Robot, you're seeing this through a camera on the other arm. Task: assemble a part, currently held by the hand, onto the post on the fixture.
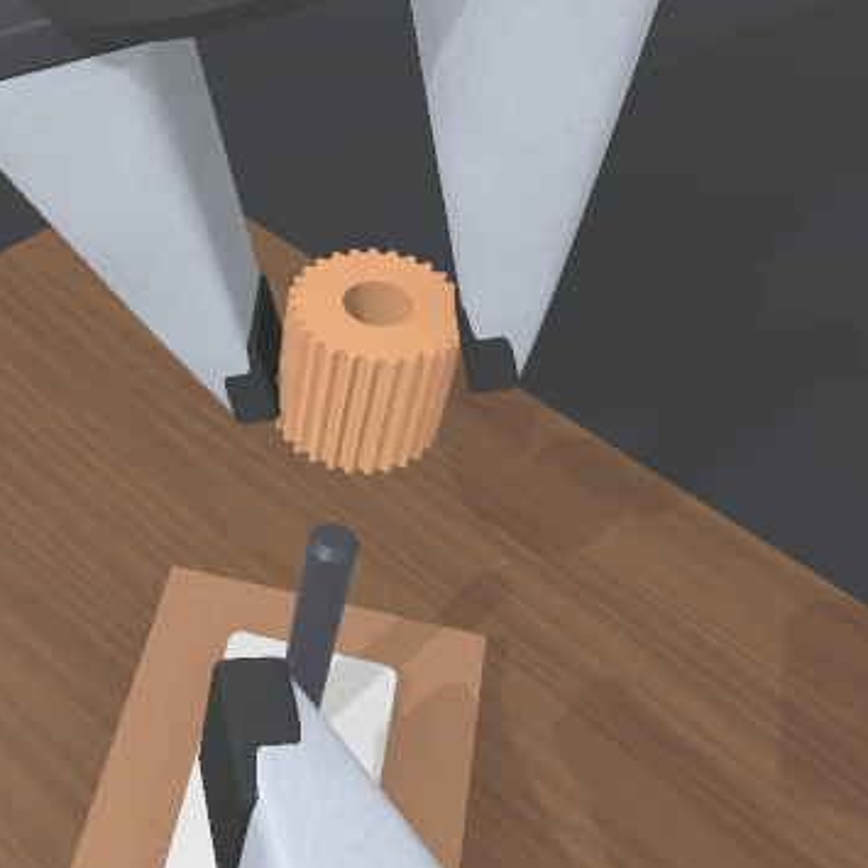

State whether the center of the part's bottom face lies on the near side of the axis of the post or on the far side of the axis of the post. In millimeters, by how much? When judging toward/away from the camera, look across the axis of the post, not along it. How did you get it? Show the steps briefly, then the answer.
Leading end at [354, 414], post at [334, 537]
Gap along the axis ≈ 21.4 mm
Pushed straight on, it lands at [336, 501]
Its miss has a component of 34.9 px to the far side
Scale that way ≈ 4.34 px/mm
Offset = 34.9 / 4.34 = 8.0 mm
=> 8.0 mm to the far side
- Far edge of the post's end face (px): [337, 524]
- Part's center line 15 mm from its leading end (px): [369, 343]
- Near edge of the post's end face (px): [331, 549]
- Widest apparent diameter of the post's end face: 33 px
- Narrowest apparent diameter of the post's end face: 25 px
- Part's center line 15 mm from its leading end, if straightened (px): [369, 343]
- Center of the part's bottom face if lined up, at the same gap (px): [353, 450]
